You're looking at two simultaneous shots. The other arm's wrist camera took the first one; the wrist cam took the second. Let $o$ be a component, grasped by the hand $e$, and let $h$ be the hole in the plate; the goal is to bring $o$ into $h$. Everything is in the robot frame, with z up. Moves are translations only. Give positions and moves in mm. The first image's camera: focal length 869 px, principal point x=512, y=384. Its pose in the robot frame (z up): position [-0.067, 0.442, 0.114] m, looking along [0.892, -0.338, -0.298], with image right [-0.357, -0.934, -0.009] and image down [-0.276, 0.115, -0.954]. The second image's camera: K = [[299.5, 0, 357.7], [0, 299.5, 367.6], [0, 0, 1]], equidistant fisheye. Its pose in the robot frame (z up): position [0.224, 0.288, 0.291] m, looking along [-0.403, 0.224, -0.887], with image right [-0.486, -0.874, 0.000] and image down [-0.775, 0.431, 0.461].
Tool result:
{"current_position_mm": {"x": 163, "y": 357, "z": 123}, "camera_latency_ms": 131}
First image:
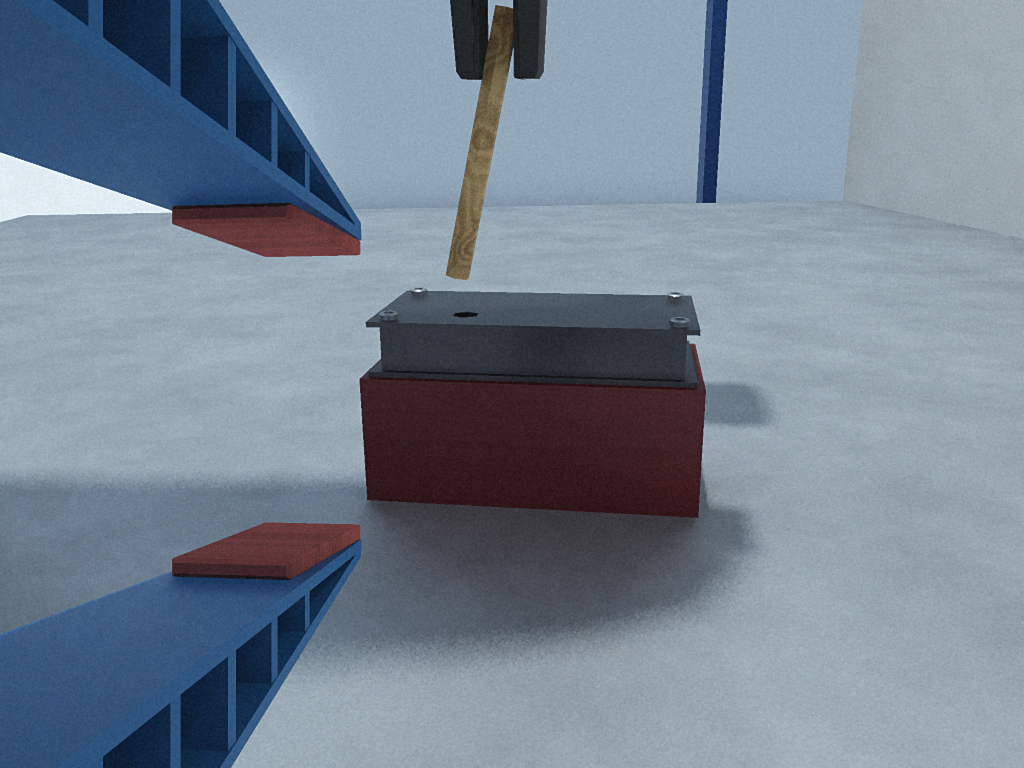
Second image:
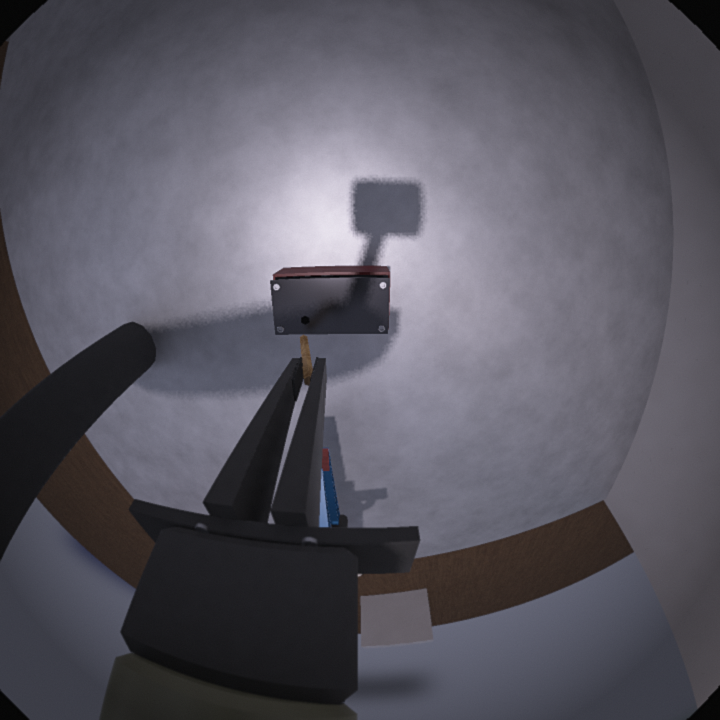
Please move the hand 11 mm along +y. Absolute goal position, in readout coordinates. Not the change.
{"x": 163, "y": 368, "z": 123}
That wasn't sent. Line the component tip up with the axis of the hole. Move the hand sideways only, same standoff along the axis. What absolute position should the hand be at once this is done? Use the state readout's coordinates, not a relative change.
{"x": 173, "y": 352, "z": 123}
